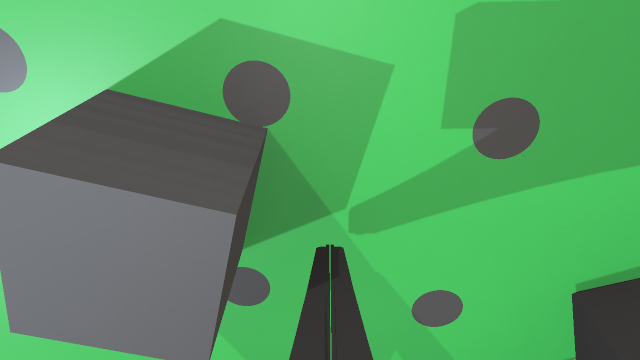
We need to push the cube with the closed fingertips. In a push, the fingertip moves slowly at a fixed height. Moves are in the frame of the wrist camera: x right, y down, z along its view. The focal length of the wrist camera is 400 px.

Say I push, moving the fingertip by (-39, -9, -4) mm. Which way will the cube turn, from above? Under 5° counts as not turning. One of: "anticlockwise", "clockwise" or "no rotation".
clockwise
